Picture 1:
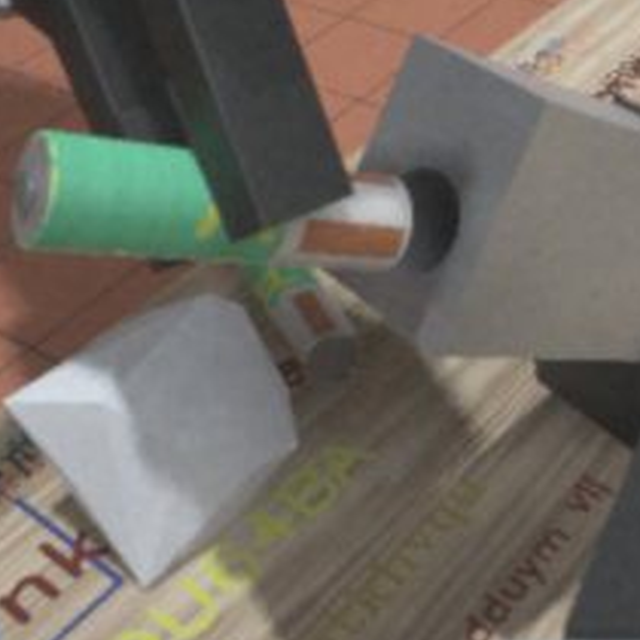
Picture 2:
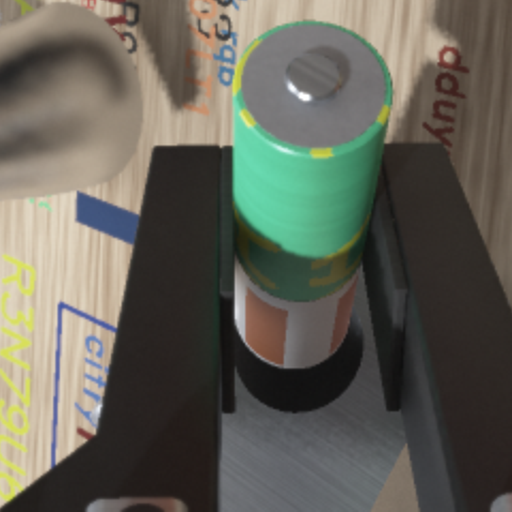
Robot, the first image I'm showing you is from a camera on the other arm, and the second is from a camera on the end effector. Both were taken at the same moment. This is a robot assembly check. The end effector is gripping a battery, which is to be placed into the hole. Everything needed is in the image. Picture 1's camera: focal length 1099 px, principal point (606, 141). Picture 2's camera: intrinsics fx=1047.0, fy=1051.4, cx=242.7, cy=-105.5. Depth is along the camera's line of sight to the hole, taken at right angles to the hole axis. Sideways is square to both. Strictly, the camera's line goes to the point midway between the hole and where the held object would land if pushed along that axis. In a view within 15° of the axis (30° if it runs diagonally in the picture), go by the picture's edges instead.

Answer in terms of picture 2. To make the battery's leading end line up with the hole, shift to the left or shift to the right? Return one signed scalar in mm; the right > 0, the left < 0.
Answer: -0.8

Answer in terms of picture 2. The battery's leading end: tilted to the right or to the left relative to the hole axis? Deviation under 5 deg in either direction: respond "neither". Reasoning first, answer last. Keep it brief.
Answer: Leading end at (291, 310)
50 mm back along its center line: (313, 83)
If it were straight, that would be at (202, 85)
The difference has a component of 102.0 px to the right
At about 11.2 px/mm, that's 102.0 / 11.2 = 9.1 mm
Its rear end leans asin(9.1 / 50) = 10° that way, so its leading end points to the left
Answer: left

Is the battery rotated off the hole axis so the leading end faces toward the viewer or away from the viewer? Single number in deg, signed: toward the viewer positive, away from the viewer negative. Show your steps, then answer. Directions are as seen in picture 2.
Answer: Leading end at (291, 310)
50 mm back along its center line: (313, 83)
If it were straight, that would be at (202, 85)
The difference has a component of 34.9 px toward the viewer
At about 9.34 px/mm, that's 34.9 / 9.34 = 3.7 mm
Its rear end leans asin(3.7 / 50) = 4° that way, so its leading end points away from the viewer
Answer: -4

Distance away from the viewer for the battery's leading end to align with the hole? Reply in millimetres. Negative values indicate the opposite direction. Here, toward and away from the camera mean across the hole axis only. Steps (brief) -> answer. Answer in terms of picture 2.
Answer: Picture 2: leading end at (291, 310), hole at (297, 342)
Picture 1: leading end at (385, 224), hole at (419, 220)
Let g be the gap along the axis, d the offset away from picture 2's camera, and s the offset to the right in picture 2
s ≈ 0.8 mm
In picture 2 it looks 3.6 mm out along the axis: 0.38 g + 0.92 d - 0.01 s = 3.6
In picture 1 it looks 4.8 mm out along the axis: 0.69 g - 0.43 d + 0.58 s = 4.8
Solving: g = 6.9 mm, d = 1.1 mm
Answer: -1.1
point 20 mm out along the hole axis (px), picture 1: (320, 204)
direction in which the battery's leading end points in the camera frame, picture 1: [0.71, 0.13, 0.69]
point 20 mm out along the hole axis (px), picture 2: (270, 275)
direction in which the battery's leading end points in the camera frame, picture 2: [0.00, 0.69, 0.73]
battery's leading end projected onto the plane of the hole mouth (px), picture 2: (300, 331)
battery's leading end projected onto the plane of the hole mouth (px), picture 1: (417, 229)
